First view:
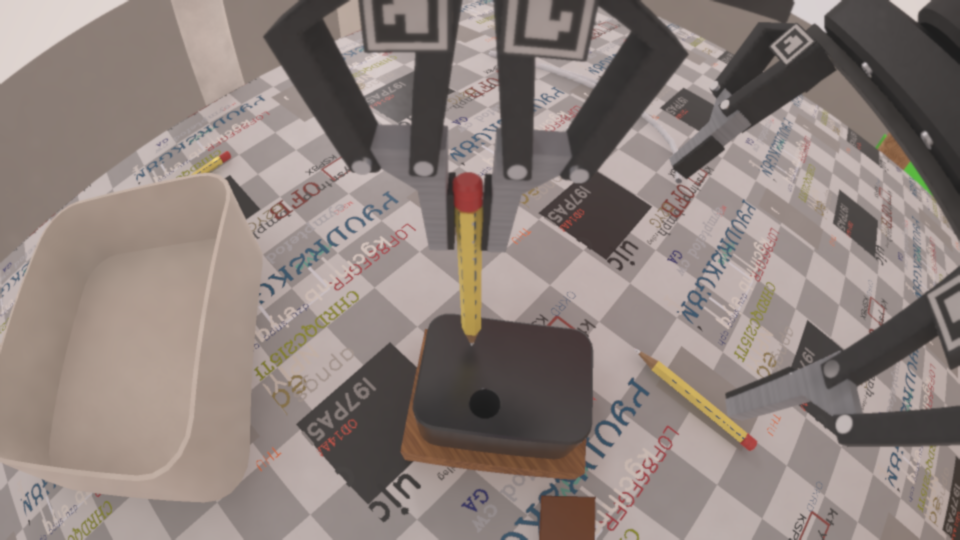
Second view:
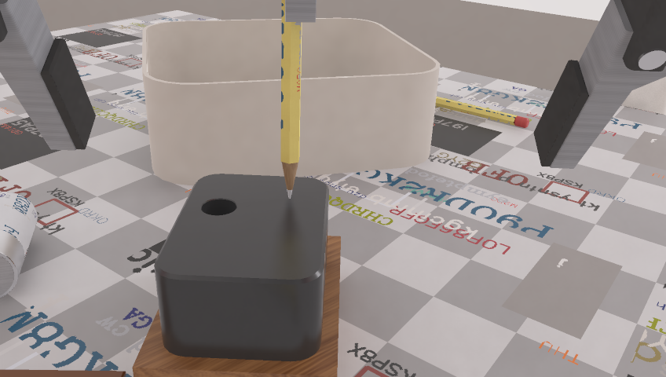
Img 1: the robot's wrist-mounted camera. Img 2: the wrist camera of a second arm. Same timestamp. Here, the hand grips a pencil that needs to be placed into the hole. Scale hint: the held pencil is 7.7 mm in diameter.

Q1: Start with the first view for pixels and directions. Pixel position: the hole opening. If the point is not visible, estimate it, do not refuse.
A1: [484, 403]

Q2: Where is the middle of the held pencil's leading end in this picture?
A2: [471, 344]

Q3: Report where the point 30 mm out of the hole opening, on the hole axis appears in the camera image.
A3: [490, 377]

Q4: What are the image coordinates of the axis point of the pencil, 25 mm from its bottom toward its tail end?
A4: [471, 316]

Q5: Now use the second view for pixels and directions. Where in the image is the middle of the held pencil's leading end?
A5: [289, 198]

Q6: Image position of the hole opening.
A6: [218, 206]

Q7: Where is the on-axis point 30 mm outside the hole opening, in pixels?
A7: [214, 131]

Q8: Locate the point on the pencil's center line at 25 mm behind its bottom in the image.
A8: [290, 136]

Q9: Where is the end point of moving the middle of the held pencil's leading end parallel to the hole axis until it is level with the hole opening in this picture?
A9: [289, 198]

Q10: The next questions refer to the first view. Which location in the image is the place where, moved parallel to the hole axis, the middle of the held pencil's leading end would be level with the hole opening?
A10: [471, 345]

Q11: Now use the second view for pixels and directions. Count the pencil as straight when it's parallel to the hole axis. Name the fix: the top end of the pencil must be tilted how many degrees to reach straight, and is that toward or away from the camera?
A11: 2.6 degrees toward the camera

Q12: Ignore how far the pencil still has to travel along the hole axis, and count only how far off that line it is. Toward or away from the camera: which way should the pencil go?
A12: Toward the camera

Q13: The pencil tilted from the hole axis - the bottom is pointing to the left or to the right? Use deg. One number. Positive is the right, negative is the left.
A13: -0.6

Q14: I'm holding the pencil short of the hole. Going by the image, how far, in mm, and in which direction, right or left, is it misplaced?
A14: 26.5 mm, right
